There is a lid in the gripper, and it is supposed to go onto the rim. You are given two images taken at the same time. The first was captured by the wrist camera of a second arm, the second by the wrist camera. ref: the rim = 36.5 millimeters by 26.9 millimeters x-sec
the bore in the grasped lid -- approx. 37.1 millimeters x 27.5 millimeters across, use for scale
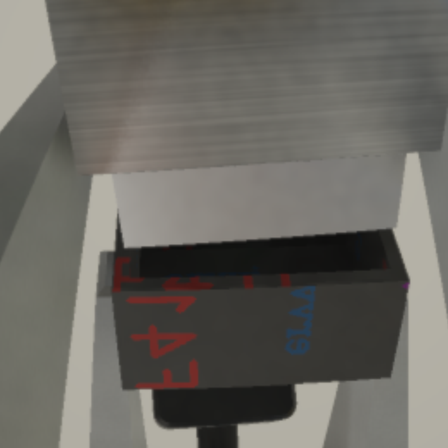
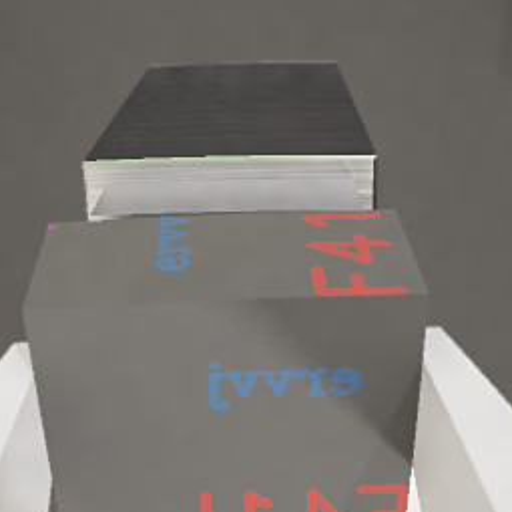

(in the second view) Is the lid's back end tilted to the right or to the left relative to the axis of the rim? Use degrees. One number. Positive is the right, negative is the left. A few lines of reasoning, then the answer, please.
Leading end at (226, 328)
20 mm back along its center line: (230, 421)
If it were straight, that would be at (219, 403)
The difference has a component of 12.4 px to the right
At about 9.02 px/mm, that's 12.4 / 9.02 = 1.4 mm
Its back end leans asin(1.4 / 20) = 4° that way, so its leading end points to the left
=> 4
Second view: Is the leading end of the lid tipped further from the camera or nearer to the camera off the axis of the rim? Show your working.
If it were straight, the lid would be seen about 24° from end-on
It's seen about 31° from end-on
Its back end leans 31 - 24 = 7° further from the camera, so its leading end points nearer to the camera
=> nearer
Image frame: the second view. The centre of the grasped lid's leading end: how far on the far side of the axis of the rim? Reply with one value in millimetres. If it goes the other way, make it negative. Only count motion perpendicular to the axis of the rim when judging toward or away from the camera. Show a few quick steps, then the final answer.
The second view: leading end at (226, 328), rim at (229, 304)
The first view: leading end at (253, 215), rim at (253, 171)
Let g be the gap along the axis, d the offset away from the second view's camera, and s the offset to the right in the second view
s ≈ 0.0 mm
In the second view it looks 3.0 mm out along the axis: 0.39 g + 0.92 d = 3.0
In the first view it looks 6.7 mm out along the axis: 0.75 g + 0.65 d + 0.12 s = 6.7
Solving: g = 9.7 mm, d = -0.8 mm
=> -0.8
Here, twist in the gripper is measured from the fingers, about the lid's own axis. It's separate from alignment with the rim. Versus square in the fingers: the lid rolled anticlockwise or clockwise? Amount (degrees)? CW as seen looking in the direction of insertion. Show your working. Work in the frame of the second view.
Across its leading end, its midline runs from (65, 334) to (388, 322)
Square in the fingers, that would run from (65, 334) to (388, 322)
So it's rolled about 0°
=> 0°
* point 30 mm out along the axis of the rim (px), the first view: (256, 303)
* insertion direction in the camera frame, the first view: [-0.03, -0.79, -0.62]
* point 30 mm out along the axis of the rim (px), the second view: (218, 411)
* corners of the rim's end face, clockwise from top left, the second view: (89, 215), (363, 210), (358, 390), (106, 392)
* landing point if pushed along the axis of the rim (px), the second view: (229, 298)
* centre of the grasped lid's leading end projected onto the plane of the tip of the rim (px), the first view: (252, 167)
